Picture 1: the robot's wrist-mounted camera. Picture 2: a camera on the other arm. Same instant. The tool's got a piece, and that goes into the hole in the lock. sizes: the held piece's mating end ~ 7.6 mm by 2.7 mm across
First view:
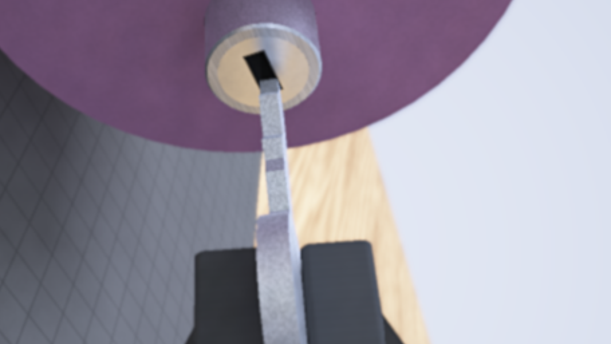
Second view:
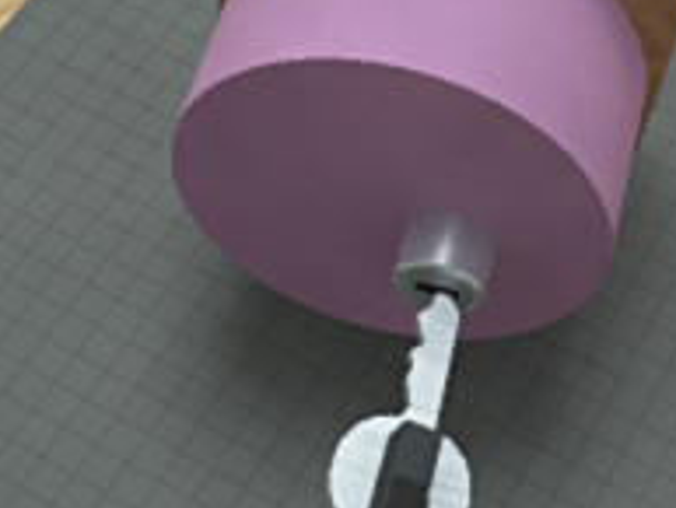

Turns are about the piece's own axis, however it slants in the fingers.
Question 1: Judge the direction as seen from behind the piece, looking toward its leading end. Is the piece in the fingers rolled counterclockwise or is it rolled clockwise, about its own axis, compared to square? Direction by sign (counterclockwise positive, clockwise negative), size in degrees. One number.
5
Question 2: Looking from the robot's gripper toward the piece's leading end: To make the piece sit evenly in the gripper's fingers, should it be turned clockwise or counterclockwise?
clockwise
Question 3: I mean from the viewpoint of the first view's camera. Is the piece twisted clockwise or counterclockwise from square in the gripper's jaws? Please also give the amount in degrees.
counterclockwise, 5°
